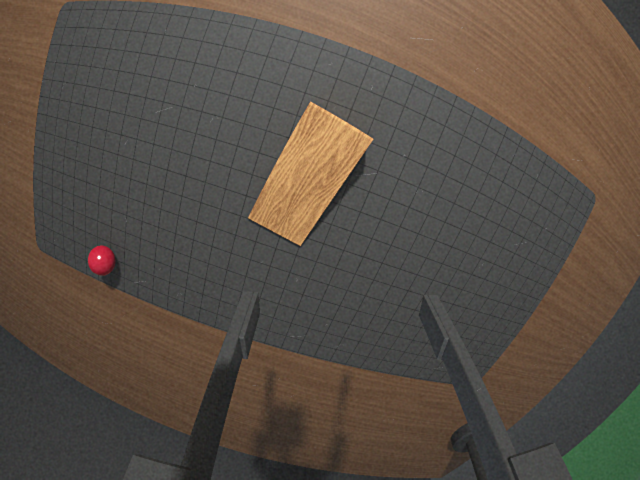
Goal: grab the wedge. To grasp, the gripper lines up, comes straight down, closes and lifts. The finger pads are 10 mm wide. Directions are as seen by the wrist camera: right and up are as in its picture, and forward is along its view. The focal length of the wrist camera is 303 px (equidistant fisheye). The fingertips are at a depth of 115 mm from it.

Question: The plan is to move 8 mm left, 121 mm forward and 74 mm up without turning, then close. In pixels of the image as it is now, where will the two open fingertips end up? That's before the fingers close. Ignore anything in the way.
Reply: (280, 176) and (361, 179)

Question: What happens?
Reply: A finger hits the wedge on the way in.

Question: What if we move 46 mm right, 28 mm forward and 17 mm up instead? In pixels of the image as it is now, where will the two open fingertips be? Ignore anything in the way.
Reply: (366, 255) and (484, 257)

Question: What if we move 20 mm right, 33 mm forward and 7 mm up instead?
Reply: (311, 274) and (436, 276)

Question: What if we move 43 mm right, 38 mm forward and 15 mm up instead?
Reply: (358, 258) and (470, 259)

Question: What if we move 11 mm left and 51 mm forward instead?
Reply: (258, 283) and (373, 286)

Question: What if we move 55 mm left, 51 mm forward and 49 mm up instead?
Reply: (186, 198) and (293, 198)

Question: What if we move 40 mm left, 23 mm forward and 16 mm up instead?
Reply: (189, 256) and (321, 261)

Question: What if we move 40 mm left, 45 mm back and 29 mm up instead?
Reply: (95, 222) and (320, 225)

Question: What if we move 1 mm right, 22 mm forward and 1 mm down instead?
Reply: (270, 294) and (407, 297)
